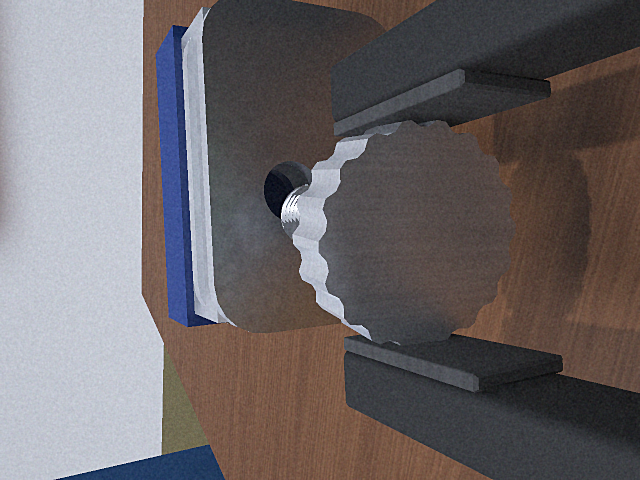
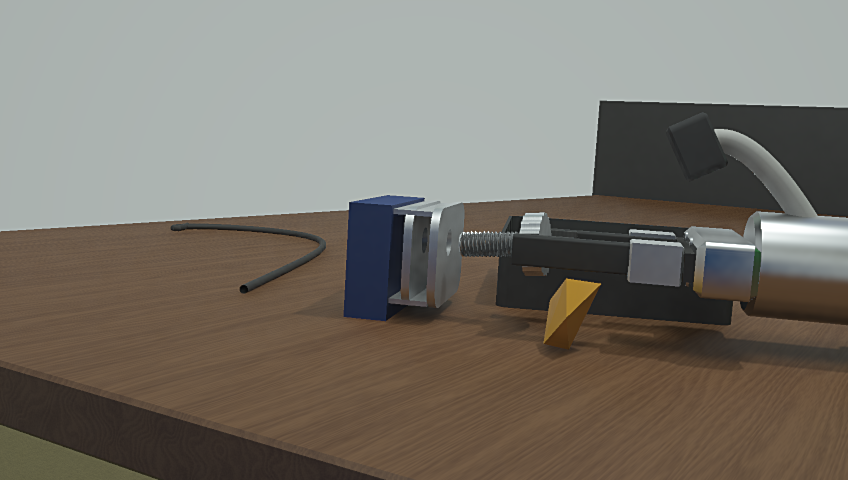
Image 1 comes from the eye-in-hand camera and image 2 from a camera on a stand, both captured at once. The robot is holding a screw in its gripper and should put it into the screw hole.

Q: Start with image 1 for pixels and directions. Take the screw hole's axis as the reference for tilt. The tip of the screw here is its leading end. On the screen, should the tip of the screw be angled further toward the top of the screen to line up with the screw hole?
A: No
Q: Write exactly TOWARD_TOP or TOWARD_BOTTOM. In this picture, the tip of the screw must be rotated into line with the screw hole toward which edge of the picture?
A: TOWARD_BOTTOM
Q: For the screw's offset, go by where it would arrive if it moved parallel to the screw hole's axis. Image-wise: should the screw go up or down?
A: Up
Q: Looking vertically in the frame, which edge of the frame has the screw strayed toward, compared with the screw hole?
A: The bottom edge
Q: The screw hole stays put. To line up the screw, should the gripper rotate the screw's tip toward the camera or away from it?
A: Rotate the tip 6.4° toward the camera.
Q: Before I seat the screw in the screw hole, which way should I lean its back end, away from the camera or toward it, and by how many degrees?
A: Away from the camera, by 6.4 degrees.
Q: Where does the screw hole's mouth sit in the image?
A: (292, 191)
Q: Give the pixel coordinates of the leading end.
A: (308, 215)
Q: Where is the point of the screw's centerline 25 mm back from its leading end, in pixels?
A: (351, 223)
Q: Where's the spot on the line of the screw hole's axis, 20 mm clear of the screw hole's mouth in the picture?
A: (327, 183)
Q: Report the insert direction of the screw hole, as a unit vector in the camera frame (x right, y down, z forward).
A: [-0.46, 0.01, 0.89]
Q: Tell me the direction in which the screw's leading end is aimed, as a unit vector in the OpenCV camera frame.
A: [-0.38, -0.12, 0.92]
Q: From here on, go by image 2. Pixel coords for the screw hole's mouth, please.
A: (449, 242)
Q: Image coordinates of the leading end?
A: (462, 244)
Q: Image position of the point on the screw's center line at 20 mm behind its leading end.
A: (493, 244)
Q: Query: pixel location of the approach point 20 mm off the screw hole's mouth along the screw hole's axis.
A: (480, 244)
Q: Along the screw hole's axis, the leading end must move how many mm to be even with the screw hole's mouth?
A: 9.5 mm
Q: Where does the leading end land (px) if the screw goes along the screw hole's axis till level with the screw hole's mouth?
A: (447, 243)
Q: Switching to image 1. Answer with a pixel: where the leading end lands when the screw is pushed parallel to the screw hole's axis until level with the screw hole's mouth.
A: (293, 217)
